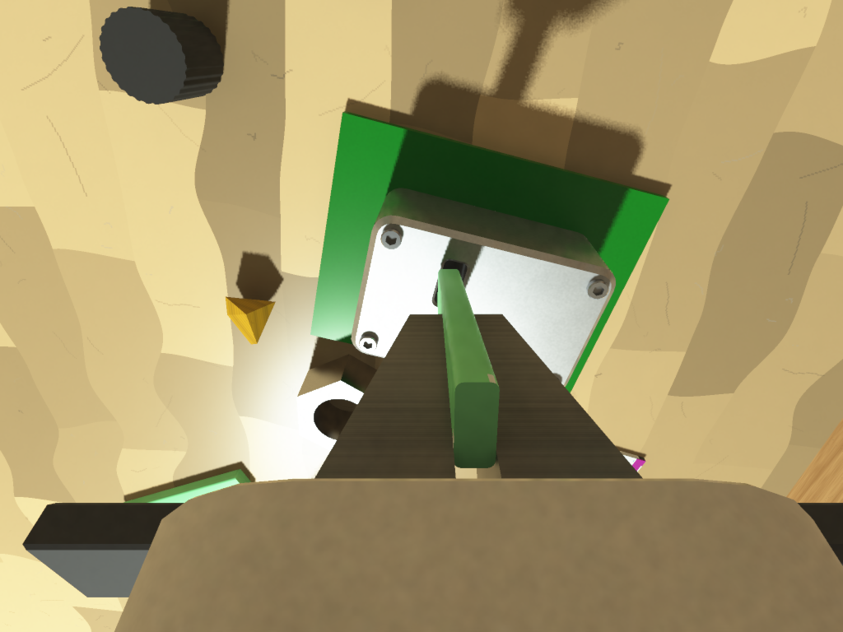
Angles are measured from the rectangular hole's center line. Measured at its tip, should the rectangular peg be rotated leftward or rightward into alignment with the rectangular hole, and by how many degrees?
Rightward, 3°
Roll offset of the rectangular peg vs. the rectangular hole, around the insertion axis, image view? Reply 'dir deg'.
ccw 14
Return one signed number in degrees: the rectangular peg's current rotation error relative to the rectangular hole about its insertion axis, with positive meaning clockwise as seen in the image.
-14
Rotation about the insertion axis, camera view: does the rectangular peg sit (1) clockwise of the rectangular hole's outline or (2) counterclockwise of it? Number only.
2
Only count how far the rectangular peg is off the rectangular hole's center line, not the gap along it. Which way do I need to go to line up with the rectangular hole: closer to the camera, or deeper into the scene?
Closer to the camera.
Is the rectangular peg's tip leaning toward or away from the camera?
It's leaning away from the camera.
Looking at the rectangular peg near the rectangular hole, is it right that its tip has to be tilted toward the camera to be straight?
Yes
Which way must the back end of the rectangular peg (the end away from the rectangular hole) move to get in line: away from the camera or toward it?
Away from the camera
